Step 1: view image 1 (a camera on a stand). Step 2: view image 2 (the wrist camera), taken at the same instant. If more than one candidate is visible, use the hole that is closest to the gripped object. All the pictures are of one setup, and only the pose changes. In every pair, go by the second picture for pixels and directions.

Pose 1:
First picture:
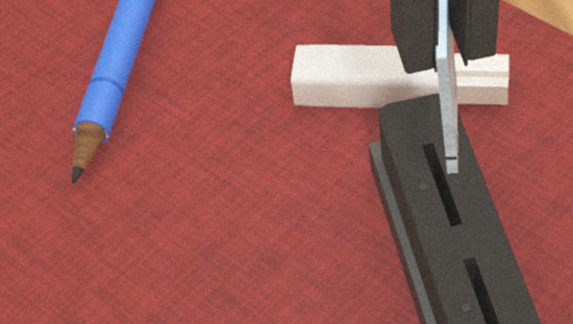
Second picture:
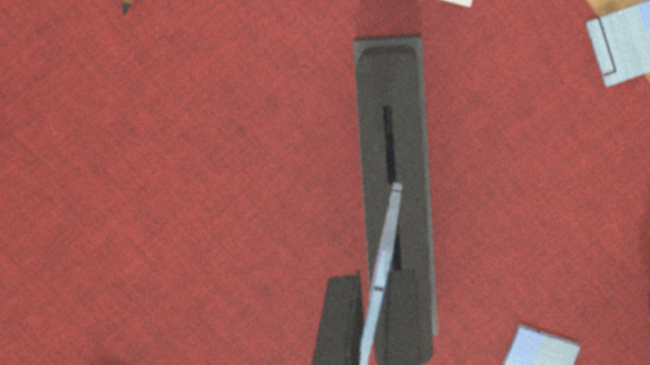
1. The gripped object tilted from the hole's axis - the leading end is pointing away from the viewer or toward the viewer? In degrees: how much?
1° away
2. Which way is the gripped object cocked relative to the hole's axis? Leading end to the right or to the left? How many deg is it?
3° right
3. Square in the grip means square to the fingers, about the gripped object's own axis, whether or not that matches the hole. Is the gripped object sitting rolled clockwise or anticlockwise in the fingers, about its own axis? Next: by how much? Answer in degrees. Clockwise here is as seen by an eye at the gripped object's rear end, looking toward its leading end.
16° clockwise
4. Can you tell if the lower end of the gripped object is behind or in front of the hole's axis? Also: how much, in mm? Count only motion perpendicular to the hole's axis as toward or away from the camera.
10.4 mm behind

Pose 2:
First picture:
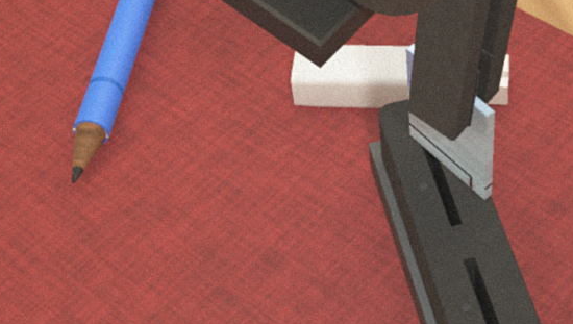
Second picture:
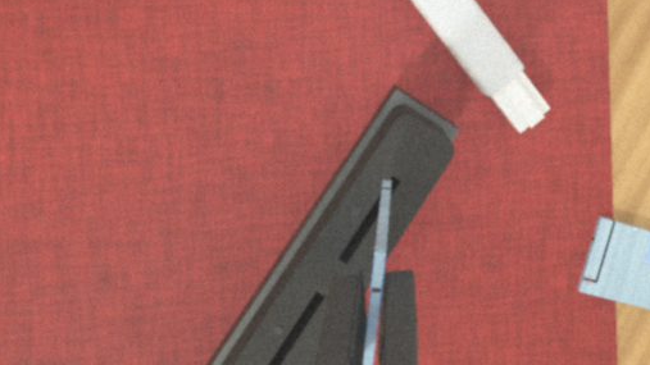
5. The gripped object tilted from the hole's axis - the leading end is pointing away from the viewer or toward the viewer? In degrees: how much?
5° toward
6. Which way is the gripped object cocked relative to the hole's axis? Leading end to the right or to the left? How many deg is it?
6° right
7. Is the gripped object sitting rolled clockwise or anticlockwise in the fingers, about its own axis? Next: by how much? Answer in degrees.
10° clockwise
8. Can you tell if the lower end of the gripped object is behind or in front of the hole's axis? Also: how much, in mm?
0.4 mm behind
